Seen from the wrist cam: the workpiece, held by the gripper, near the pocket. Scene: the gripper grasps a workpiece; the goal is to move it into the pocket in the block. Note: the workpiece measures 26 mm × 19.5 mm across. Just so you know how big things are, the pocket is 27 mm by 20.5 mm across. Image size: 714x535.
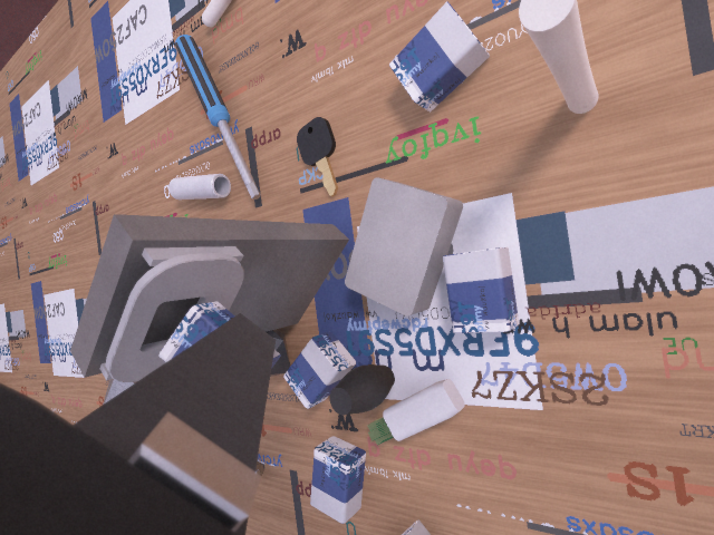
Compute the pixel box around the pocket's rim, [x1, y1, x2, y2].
[138, 296, 207, 353]
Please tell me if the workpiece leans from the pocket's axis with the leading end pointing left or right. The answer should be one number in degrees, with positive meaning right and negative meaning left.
-12
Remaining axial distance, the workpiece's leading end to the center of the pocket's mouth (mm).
3.3 mm
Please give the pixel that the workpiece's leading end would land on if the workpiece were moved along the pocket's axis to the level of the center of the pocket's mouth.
(185, 321)
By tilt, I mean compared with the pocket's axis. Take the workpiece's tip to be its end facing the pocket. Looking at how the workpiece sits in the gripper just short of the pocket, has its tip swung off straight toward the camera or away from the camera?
Its tip has swung 11° toward the camera.
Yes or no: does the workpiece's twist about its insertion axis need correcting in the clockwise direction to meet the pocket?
No
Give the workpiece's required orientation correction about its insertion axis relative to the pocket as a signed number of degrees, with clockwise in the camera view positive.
-16°
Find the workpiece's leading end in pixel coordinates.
(189, 327)
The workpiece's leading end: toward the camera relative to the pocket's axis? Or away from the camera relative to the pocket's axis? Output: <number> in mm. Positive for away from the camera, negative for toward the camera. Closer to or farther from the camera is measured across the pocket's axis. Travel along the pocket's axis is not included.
3.1
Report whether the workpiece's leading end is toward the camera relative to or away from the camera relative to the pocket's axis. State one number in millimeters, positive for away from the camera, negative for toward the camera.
3.1
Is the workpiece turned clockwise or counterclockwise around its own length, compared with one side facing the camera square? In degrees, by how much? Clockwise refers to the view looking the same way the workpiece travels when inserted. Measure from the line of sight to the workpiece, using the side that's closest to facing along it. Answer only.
29° counterclockwise
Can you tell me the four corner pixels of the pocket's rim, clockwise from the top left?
(159, 302), (207, 296), (185, 342), (138, 353)
